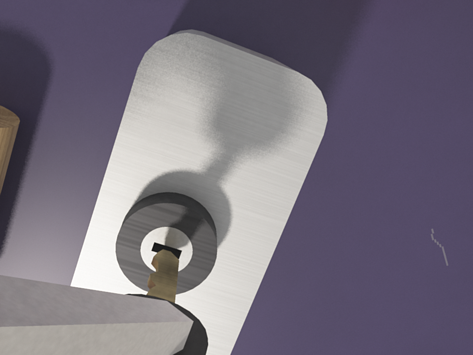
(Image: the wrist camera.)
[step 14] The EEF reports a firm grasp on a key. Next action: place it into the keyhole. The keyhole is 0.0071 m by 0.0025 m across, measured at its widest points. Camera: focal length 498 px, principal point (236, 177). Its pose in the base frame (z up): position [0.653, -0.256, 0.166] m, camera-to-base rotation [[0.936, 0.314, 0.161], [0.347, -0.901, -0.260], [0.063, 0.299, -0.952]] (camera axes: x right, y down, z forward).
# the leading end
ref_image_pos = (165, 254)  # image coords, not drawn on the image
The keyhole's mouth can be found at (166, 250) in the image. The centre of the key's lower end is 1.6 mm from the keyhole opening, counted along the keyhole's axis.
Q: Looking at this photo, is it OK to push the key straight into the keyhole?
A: Yes. It's lined up and straight, so guide it straight in.
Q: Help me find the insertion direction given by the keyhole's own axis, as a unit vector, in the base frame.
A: [0.00, 0.00, -1.00]
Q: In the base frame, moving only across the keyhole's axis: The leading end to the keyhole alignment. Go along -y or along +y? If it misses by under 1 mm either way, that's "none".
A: none
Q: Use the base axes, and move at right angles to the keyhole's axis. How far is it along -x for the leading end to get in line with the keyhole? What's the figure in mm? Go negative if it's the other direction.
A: -0.1
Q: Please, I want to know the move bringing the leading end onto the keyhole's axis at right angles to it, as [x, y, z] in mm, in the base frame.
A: [0.1, 0.1, 0.0]
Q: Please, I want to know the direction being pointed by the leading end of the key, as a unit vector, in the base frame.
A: [0.00, 0.00, -1.00]
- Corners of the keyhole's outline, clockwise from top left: (154, 241), (182, 250), (179, 259), (151, 250)
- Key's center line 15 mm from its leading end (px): (160, 285)
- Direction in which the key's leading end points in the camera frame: [-0.06, -0.30, 0.95]
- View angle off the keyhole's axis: 26°
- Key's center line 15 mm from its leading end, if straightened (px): (160, 285)
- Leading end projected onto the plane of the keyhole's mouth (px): (166, 251)
